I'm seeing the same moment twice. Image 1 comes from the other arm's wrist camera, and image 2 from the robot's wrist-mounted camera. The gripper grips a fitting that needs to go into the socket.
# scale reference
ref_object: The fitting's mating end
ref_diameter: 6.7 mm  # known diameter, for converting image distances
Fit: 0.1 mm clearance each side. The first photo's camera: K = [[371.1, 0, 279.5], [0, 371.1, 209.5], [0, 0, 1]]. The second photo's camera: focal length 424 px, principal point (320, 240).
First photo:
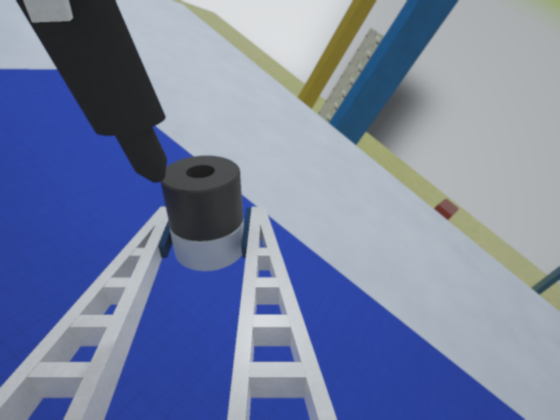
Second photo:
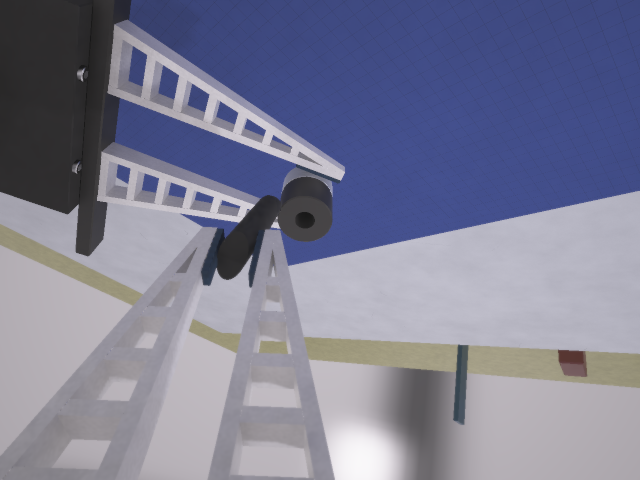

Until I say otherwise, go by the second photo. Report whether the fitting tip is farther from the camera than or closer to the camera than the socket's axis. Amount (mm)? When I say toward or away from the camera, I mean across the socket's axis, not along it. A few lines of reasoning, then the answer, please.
The second photo: tip at (274, 202), socket at (304, 220)
The first photo: tip at (158, 178), socket at (200, 171)
Let g be the gap along the axis, d the offset away from the second photo's camera, and s the offset to the right in the second photo
s ≈ -11.0 mm
In the second photo it looks -4.9 mm out along the axis: 0.55 g + 0.83 d + 0.06 s = -4.9
In the first photo it looks -0.5 mm out along the axis: 0.89 g - 0.01 d + 0.45 s = -0.5
Solving: g = 4.9 mm, d = -8.4 mm
So: Closer, 8.4 mm
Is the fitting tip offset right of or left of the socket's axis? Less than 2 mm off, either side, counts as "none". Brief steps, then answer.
Tip at (274, 202), socket at (304, 220)
Gap along the axis ≈ 4.9 mm
Pushed straight in, it lands at (275, 194)
Its miss has a component of 32.6 px left
Scale that way ≈ 2.97 px/mm
Offset = 32.6 / 2.97 = 11.0 mm
So: Left
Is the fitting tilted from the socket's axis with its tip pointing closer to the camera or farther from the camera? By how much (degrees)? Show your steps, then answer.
Tip at (274, 202)
30 mm back along its center line: (246, 237)
If it were straight, that would be at (261, 260)
The difference has a component of 18.4 px closer to the camera
At about 3.0 px/mm, that's 18.4 / 3.0 = 6.1 mm
Its back end leans asin(6.1 / 30) = 12° that way, so its tip points farther from the camera
So: Farther, 12°
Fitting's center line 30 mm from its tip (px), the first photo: (79, 25)
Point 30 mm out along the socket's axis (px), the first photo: (182, 34)
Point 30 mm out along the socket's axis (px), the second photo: (299, 277)
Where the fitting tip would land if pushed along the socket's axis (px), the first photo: (162, 198)
